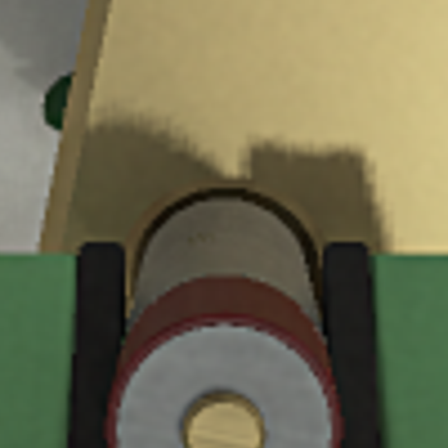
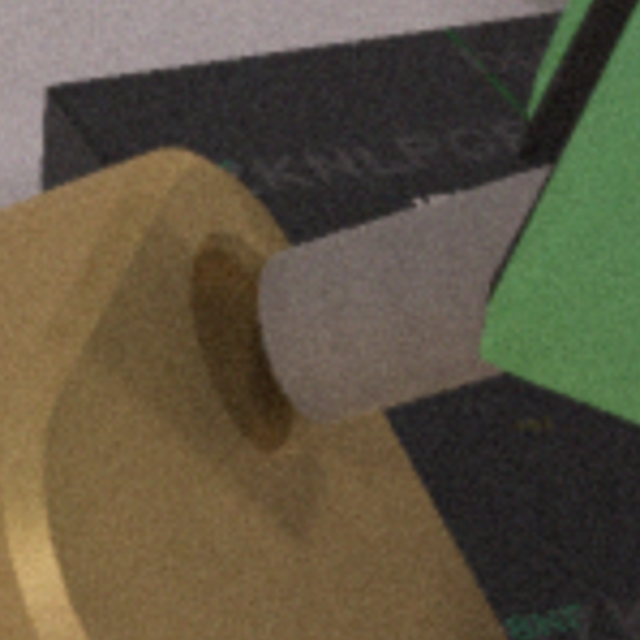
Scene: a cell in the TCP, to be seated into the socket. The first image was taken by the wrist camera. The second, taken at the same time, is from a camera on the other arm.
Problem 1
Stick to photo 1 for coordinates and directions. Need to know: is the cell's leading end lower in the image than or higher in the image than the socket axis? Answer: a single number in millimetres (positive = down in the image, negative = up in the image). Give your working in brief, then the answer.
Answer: Leading end at x=224, y=281, socket at x=225, y=285
Gap along the axis ≈ 2.8 mm
Pushed straight in, it lands at x=226, y=274
Its miss has a component of 11.2 px up in the image
Scale that way ≈ 15.54 px/mm
Offset = 11.2 / 15.54 = 0.7 mm
Answer: -0.7

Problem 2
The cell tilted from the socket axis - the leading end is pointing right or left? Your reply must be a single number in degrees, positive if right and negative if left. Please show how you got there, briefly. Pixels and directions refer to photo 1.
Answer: Leading end at x=224, y=281
30 mm back along its center line: x=224, y=371
If it were straight, that would be at x=196, y=372
The difference has a component of 27.6 px right
At about 19.97 px/mm, that's 27.6 / 19.97 = 1.4 mm
Its back end leans asin(1.4 / 30) = 3° that way, so its leading end points left
Answer: -3
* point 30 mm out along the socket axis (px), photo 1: x=199, y=375
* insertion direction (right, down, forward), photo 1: [0.05, -0.09, 0.99]
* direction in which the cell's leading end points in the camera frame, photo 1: [0.00, -0.09, 1.00]
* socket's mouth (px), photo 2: x=253, y=345
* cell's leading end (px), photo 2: x=300, y=339
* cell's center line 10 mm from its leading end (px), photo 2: x=447, y=293
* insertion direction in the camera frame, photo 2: [-0.85, 0.34, 0.40]
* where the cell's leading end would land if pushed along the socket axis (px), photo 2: x=259, y=353

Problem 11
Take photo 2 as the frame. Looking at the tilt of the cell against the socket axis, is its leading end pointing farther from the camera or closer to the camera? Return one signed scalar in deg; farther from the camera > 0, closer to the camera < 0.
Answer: 2
